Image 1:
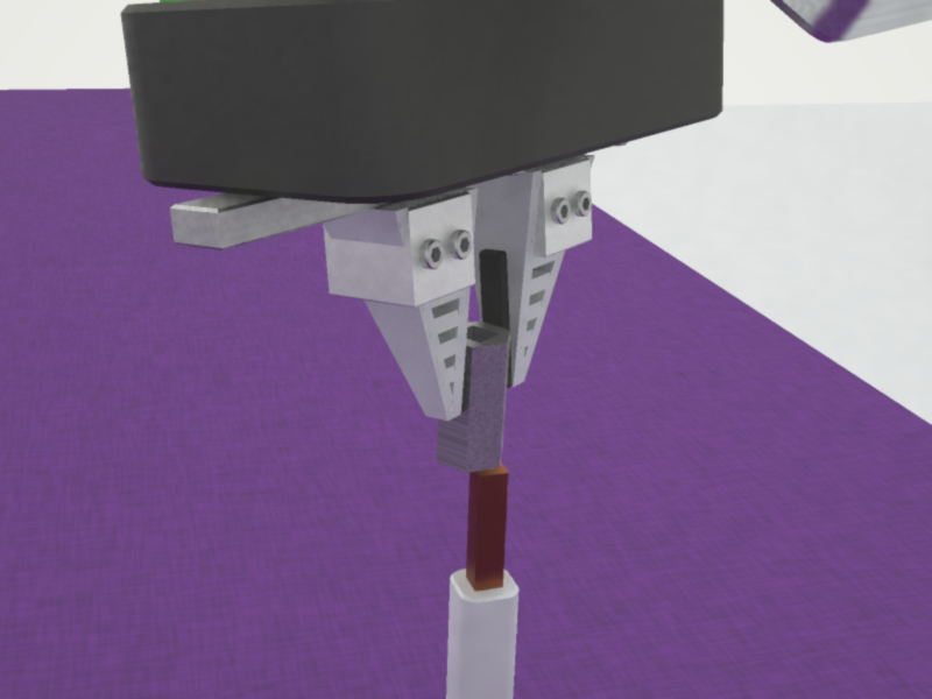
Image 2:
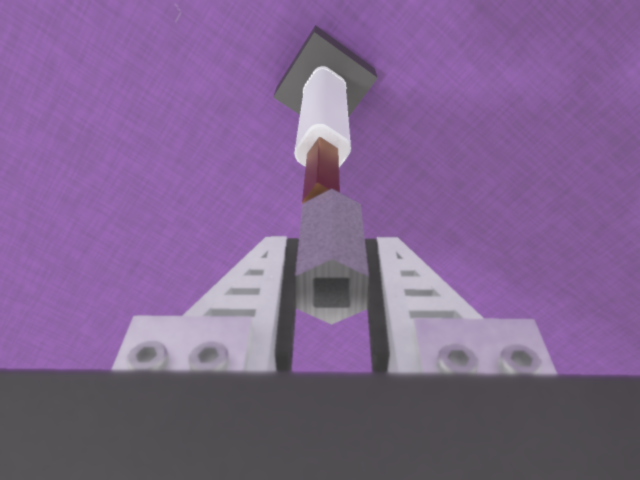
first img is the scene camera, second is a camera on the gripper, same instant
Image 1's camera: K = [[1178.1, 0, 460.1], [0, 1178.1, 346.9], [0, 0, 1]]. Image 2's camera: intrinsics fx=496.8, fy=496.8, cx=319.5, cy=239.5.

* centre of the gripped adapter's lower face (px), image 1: [469, 457]
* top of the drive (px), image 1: [489, 467]
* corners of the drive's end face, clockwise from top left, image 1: [469, 462], [498, 459], [509, 472], [479, 476]
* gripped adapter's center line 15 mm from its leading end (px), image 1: [473, 388]
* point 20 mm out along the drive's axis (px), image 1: [493, 375]
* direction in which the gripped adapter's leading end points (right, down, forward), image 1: [-0.05, 0.93, 0.37]
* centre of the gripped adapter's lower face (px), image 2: [331, 217]
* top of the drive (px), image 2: [320, 200]
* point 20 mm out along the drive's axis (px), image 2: [319, 252]
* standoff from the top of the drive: 2.2 mm
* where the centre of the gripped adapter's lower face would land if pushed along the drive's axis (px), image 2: [331, 212]
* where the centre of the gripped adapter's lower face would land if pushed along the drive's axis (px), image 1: [469, 467]
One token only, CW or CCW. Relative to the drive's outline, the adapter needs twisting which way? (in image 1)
CW
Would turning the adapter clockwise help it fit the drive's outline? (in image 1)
Yes.
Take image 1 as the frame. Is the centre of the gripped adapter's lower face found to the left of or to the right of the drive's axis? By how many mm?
left, 4.0 mm
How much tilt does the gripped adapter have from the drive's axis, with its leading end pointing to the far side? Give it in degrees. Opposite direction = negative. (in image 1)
+0.7
